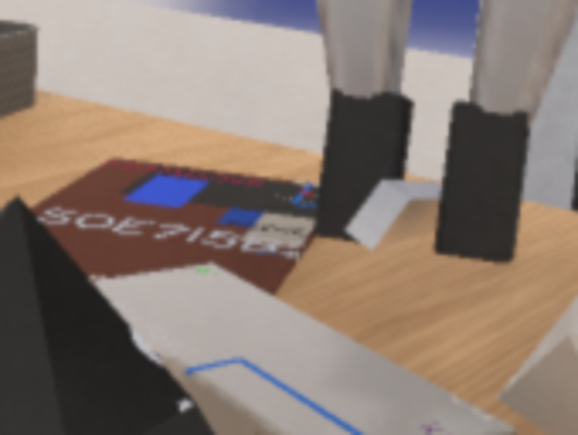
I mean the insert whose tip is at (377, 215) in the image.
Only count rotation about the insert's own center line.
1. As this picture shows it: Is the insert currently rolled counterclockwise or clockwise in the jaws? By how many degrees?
29.1° clockwise

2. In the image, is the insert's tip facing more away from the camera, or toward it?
Toward

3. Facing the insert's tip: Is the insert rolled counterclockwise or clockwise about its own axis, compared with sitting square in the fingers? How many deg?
29.1° clockwise
